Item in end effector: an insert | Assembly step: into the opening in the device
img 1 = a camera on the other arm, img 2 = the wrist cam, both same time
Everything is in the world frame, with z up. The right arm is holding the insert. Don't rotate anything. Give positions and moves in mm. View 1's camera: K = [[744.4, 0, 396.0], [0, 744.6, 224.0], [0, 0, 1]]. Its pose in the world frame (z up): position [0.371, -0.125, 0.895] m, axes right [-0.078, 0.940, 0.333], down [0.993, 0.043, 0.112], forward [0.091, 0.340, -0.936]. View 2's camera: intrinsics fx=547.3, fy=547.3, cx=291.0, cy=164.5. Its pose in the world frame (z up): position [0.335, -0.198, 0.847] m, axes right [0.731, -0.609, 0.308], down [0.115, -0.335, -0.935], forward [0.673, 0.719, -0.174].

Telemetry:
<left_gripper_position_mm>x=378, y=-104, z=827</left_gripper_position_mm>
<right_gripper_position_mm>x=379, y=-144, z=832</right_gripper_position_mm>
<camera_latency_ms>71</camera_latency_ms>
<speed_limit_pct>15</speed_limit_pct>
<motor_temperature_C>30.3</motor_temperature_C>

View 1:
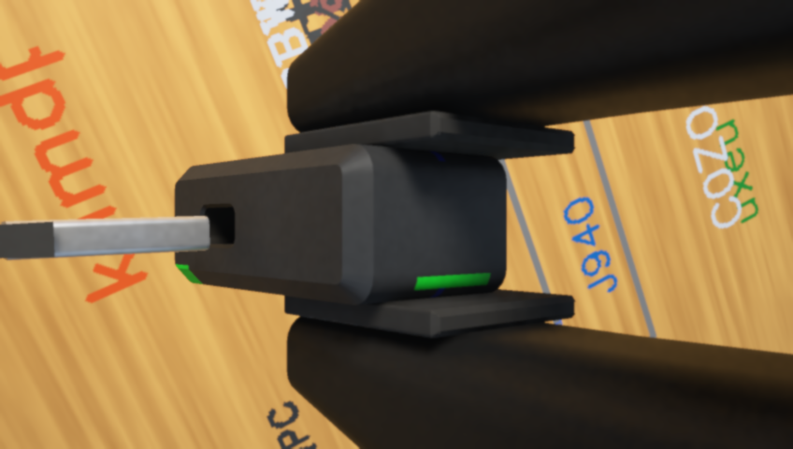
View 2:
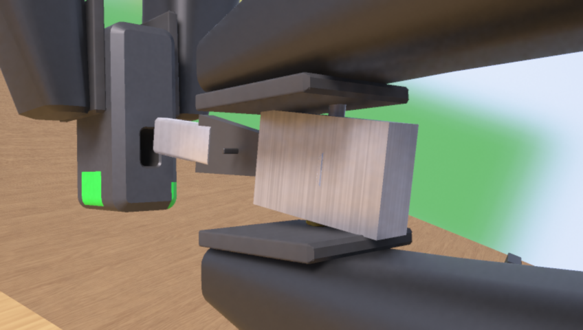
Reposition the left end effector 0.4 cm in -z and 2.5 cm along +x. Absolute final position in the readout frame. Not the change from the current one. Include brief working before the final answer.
Now at x=378, y=-104, z=827
Move by x=25, y=0, z=-4
x: 378 + 25 = 403
y: -104 + 0 = -104
z: 827 - 4 = 823
So: x=403, y=-104, z=823
